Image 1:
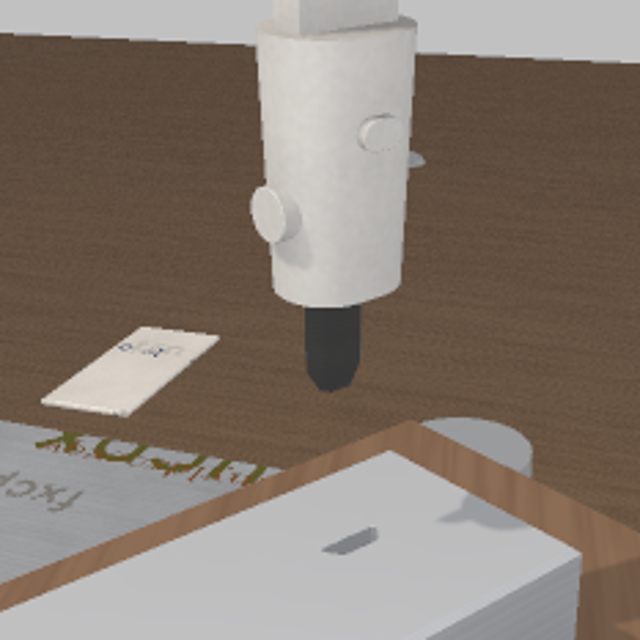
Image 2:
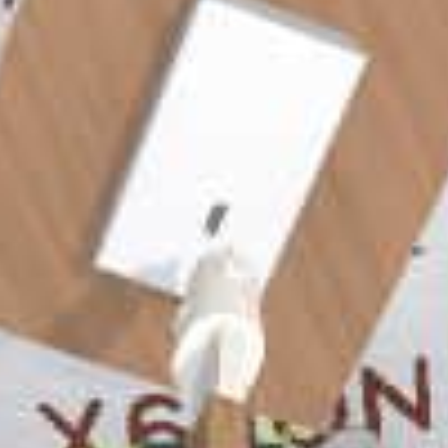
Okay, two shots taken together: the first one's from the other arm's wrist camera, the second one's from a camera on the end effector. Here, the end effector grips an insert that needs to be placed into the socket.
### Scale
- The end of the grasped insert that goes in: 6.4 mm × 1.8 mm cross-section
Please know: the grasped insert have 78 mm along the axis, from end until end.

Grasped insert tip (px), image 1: (337, 386)
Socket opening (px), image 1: (354, 541)
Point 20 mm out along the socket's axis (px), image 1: (348, 365)
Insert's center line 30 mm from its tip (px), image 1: (337, 60)
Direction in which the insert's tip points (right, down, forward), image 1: [-0.02, 0.84, 0.55]
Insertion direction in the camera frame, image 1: [0.02, 0.86, 0.51]
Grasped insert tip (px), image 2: (221, 257)
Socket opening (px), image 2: (214, 219)
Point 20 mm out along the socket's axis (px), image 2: (218, 269)
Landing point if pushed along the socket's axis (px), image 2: (217, 213)
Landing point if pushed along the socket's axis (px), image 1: (343, 546)

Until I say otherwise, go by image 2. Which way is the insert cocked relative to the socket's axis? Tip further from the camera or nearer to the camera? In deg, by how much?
Further, 1°

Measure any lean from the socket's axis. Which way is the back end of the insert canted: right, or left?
It's canted left.

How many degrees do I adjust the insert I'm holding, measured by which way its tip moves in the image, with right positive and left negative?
-3°

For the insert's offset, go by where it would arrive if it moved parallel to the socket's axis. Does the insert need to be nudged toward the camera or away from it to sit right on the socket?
Away from it

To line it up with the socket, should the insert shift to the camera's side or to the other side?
the other side
